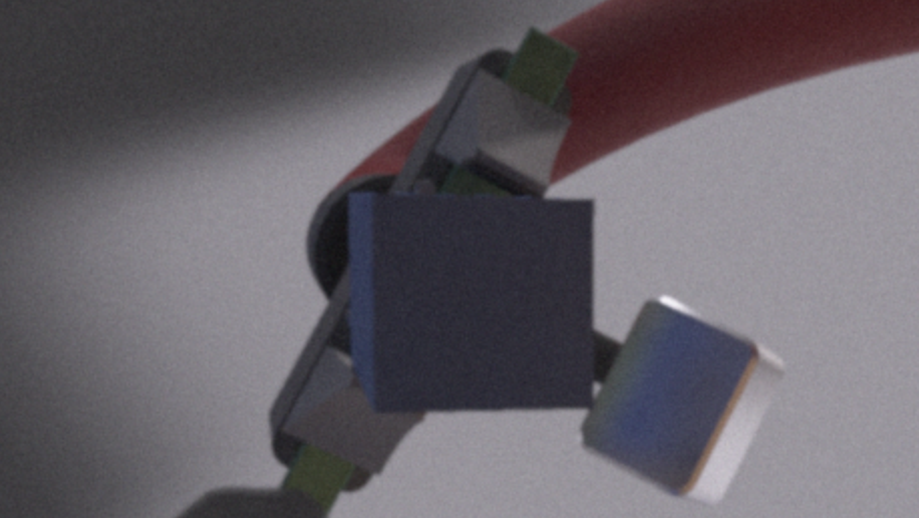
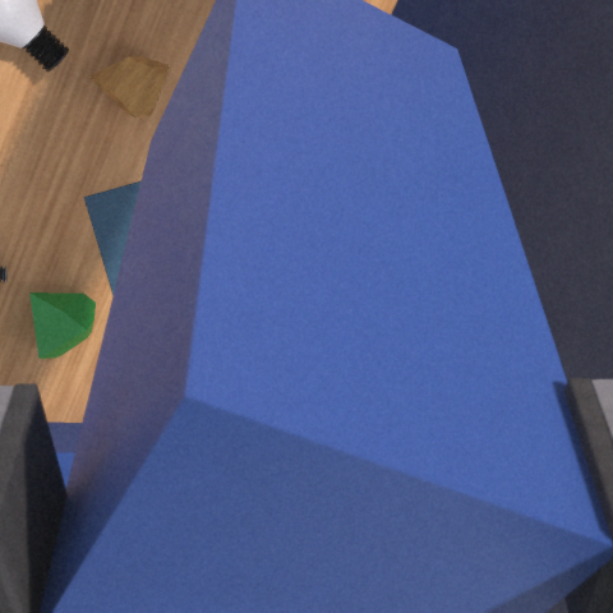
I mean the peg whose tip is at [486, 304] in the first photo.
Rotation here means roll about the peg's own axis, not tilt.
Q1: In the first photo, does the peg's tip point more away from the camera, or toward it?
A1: Toward

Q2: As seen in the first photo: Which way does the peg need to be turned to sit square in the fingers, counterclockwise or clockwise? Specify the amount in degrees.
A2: 28° clockwise

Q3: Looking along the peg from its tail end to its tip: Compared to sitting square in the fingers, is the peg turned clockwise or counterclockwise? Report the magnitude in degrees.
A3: 28° clockwise

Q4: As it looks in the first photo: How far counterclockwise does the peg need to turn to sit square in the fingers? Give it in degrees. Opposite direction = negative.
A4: -28
